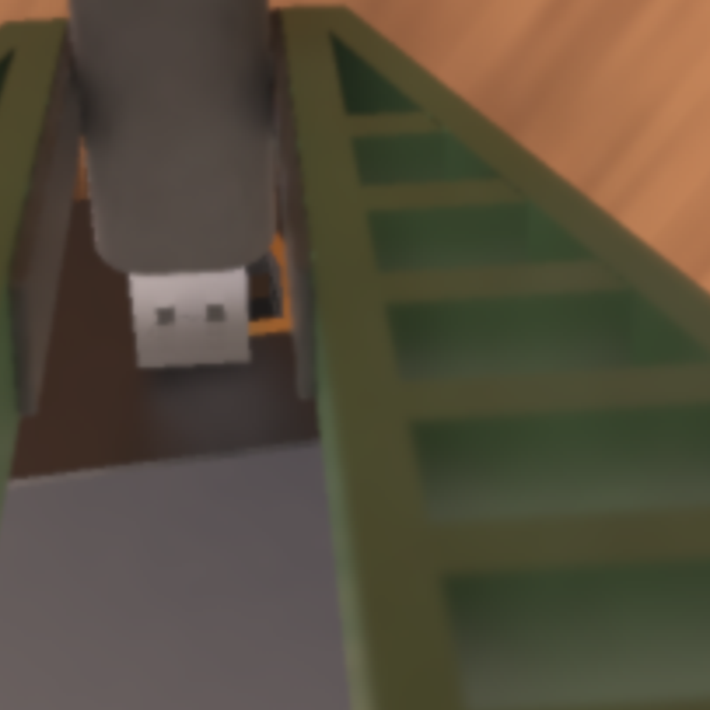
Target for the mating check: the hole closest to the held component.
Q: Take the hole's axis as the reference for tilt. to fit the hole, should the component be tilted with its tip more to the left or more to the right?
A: right
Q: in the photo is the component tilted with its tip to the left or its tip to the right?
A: left
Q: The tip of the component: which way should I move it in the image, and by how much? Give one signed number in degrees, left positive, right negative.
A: -8°
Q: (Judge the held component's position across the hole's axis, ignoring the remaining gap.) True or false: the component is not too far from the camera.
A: True
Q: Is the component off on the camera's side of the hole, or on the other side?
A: the camera's side
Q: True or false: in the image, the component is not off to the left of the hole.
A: False
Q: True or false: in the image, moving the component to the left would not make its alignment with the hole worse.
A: False
